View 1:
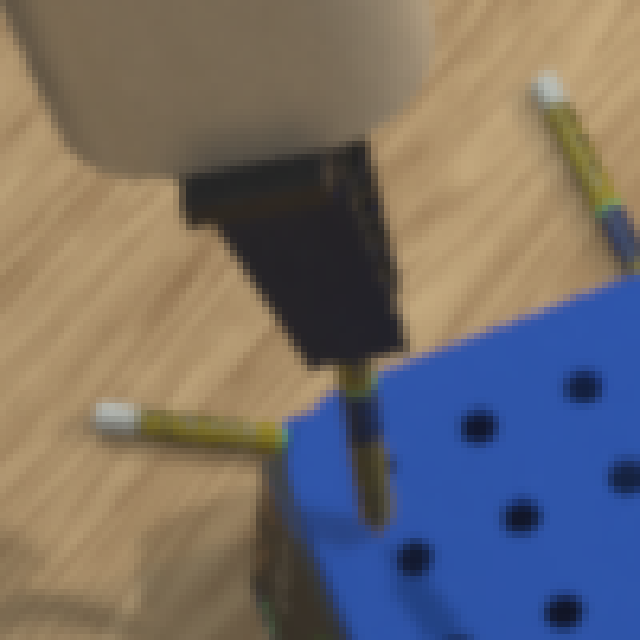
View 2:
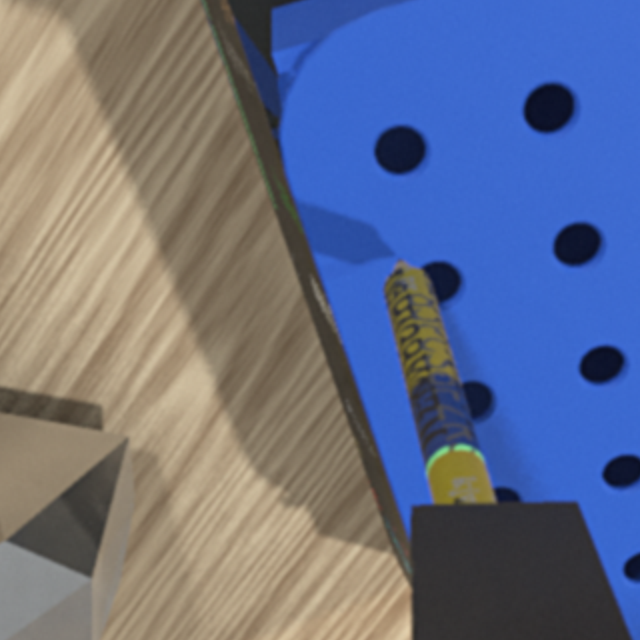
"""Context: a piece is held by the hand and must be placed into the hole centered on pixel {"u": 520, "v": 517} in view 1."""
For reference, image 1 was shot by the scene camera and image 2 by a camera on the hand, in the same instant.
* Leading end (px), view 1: (380, 535)
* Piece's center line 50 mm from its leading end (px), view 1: (360, 403)
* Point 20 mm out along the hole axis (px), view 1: (512, 468)
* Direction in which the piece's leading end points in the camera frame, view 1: [0.16, 0.52, 0.84]
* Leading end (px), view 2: (399, 260)
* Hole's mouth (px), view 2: (577, 247)
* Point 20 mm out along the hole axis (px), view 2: (601, 310)
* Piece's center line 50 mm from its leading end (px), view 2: (446, 436)
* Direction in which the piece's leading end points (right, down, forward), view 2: [-0.13, -0.61, 0.78]
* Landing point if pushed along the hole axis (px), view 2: (399, 256)
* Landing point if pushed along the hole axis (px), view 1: (380, 538)

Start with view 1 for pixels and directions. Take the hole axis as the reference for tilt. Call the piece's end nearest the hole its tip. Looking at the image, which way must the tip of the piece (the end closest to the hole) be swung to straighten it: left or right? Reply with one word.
right

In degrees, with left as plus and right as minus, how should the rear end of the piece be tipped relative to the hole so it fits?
+3°

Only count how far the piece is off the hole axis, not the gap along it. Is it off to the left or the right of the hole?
left

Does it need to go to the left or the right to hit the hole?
right

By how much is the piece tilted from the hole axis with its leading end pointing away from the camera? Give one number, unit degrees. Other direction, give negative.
-1

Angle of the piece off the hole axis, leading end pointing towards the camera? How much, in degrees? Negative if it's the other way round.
1
